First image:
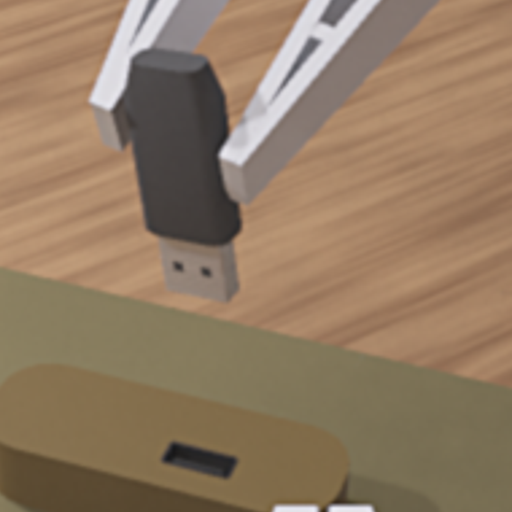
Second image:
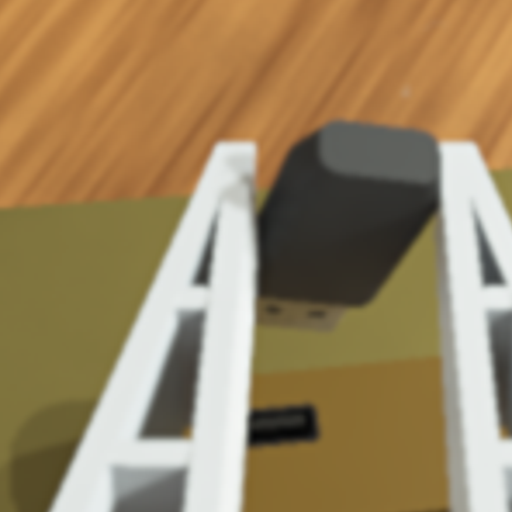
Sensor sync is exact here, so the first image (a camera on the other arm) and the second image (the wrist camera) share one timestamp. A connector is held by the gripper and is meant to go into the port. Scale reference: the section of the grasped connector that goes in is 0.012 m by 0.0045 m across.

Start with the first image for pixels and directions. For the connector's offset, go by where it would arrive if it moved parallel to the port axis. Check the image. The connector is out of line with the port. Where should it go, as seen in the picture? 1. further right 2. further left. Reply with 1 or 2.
2
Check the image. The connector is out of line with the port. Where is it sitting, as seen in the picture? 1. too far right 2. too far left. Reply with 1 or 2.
1
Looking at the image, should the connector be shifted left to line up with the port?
Yes
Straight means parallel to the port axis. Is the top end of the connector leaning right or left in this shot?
Left.
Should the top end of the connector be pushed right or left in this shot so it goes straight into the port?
Right.
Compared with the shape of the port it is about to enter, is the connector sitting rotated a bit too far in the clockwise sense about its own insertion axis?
Yes
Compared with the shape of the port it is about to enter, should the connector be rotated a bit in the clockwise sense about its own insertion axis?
No
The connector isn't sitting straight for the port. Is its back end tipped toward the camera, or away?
Away
